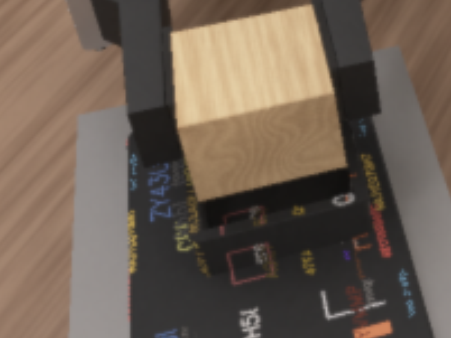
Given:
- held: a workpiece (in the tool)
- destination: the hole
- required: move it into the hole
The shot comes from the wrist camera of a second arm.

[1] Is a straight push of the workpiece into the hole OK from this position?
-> Yes. It's lined up and straight, so guide it straight in.

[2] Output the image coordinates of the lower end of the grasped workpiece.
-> (265, 134)

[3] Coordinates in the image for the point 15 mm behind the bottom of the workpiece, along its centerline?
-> (255, 90)

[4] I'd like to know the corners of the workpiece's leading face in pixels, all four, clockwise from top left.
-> (190, 104), (324, 75), (346, 167), (198, 202)

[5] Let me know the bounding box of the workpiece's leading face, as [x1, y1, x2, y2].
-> [190, 75, 346, 202]

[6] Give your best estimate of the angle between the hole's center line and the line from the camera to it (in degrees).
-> 45.9

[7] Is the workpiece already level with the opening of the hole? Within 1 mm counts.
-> no

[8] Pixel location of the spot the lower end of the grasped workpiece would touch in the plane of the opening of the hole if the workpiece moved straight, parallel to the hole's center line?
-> (271, 158)
